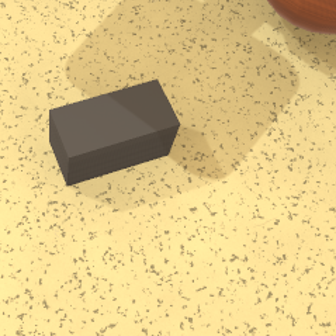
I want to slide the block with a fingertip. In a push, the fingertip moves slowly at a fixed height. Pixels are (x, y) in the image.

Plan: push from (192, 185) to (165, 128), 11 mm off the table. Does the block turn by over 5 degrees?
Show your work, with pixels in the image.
In the image, it goes mostly up.
The center of mass is at (111, 133).
The push's line passes right of the center of mass.
Pushing up, right of the center of mass, turns it counterclockwise.
Answer: Yes.
